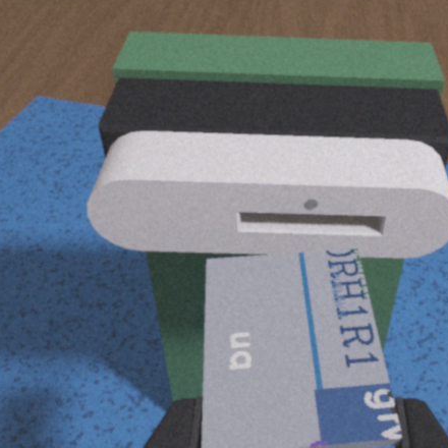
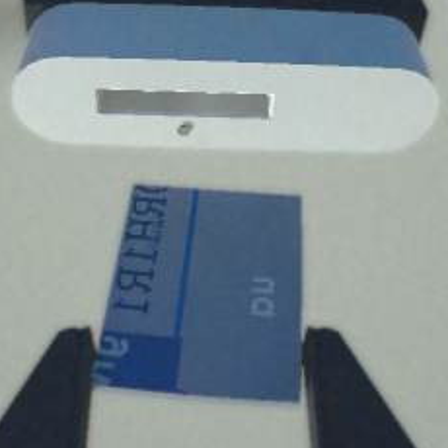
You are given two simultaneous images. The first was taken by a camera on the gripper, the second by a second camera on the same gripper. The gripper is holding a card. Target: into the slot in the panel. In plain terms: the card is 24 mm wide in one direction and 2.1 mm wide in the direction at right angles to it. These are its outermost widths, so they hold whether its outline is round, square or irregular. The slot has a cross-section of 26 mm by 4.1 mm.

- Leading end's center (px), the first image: (282, 257)
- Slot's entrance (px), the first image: (310, 224)
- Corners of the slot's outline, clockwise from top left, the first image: (239, 213), (383, 217), (380, 234), (239, 230)
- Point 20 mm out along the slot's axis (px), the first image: (312, 310)
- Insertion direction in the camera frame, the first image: [0.00, -0.66, 0.75]
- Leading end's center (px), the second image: (217, 193)
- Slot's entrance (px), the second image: (184, 104)
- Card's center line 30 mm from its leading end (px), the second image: (196, 383)
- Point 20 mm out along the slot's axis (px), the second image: (182, 204)
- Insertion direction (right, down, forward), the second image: [0.00, -0.65, 0.76]
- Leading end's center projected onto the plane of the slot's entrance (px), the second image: (215, 129)
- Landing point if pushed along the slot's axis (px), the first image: (284, 202)

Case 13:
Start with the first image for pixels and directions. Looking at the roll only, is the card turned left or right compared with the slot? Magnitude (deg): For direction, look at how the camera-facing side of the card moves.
Left, 2°

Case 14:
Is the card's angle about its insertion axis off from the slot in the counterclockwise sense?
Yes.

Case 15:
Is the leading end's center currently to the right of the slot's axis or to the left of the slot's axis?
Left

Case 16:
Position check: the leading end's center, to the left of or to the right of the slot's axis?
Left

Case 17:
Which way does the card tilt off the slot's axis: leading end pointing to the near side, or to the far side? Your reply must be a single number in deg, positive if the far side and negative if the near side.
0

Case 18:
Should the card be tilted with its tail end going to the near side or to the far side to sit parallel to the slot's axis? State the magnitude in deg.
0°

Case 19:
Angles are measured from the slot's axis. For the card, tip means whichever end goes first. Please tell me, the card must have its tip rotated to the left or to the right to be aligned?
To the right.

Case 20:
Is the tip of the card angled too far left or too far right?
Too far left

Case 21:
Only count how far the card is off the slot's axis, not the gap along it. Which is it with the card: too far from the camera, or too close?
Too close to the camera, 5.2 mm.

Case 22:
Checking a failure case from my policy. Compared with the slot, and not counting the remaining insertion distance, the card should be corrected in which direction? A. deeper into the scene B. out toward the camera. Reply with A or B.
A

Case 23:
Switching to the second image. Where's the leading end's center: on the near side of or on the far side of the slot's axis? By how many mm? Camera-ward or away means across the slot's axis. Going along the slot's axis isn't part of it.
Far side, 5.2 mm
